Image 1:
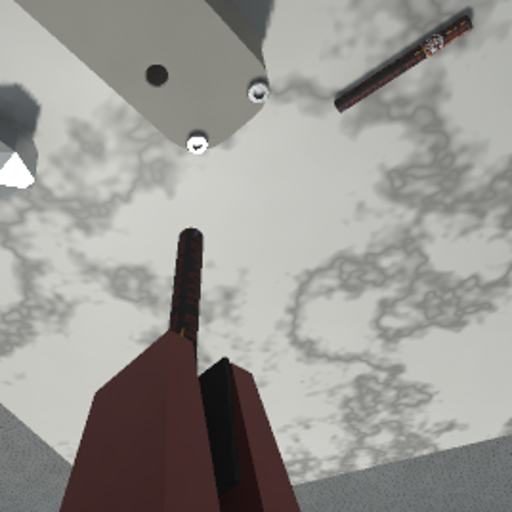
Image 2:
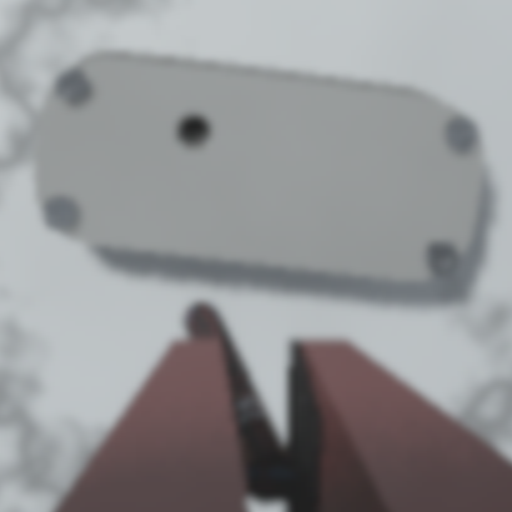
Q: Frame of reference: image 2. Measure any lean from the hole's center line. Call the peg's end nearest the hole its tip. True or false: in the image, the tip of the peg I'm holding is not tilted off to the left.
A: False

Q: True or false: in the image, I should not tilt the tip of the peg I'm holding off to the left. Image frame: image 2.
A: True

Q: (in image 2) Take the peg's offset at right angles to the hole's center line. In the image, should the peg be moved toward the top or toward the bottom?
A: Top

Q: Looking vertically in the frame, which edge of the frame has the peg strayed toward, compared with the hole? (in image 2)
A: The bottom edge

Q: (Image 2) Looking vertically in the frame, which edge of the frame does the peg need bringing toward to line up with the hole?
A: The top edge
